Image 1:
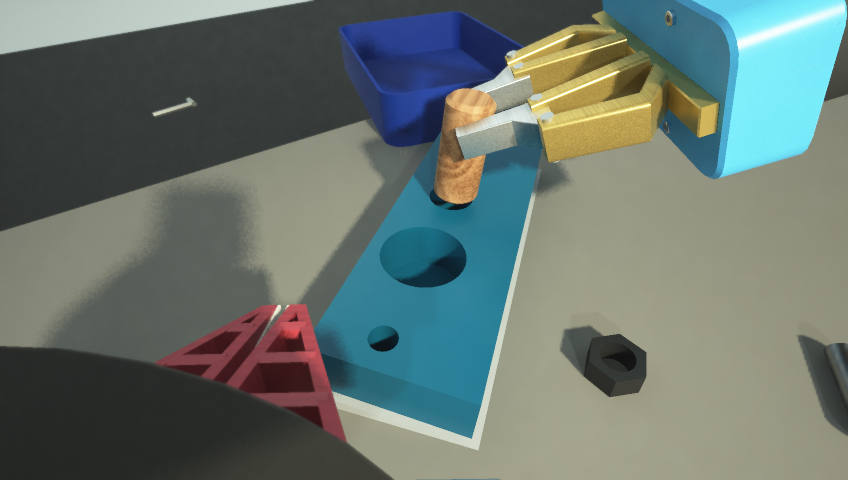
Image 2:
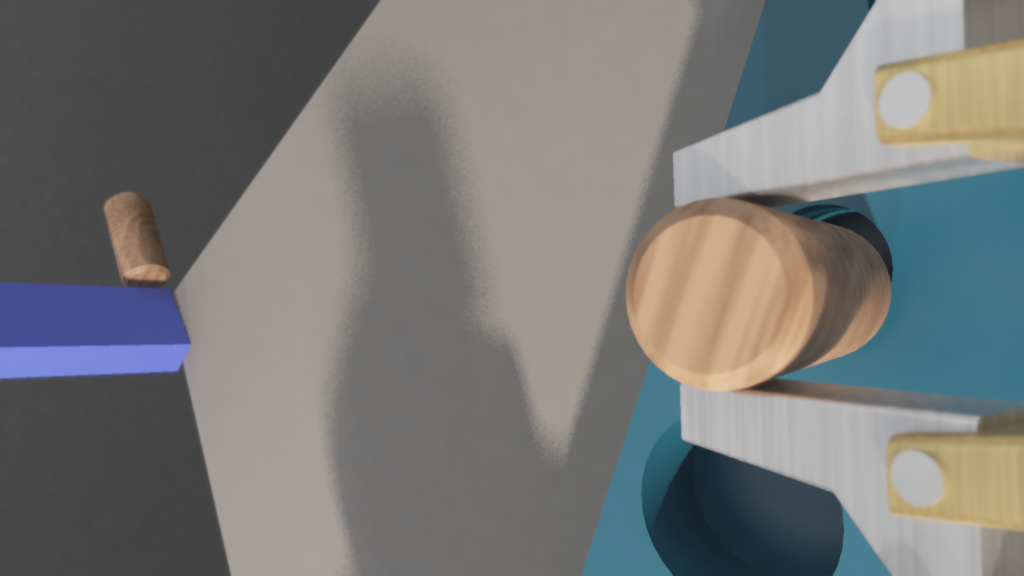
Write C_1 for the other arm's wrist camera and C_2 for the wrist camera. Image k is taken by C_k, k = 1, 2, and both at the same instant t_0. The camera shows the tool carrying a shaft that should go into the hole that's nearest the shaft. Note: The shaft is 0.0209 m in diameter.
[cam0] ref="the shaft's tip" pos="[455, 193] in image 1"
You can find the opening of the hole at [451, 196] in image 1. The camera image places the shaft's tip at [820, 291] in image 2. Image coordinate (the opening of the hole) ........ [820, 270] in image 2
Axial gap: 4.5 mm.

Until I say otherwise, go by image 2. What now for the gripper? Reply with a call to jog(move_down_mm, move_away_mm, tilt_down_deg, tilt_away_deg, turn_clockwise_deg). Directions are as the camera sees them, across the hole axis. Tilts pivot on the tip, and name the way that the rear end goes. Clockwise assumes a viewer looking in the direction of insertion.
jog(-3.4, 1.4, 0, 3, 0)
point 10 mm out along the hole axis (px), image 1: [453, 179]
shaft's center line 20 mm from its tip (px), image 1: [461, 157]
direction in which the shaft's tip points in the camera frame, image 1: [-0.10, 0.74, 0.67]
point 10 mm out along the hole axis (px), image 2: [801, 268]
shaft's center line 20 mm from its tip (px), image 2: [782, 292]
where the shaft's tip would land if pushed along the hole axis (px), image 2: [828, 291]
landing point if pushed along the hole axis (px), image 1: [454, 201]
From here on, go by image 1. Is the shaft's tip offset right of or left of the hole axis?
right
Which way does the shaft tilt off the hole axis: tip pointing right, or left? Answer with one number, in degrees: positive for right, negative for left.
-2.6
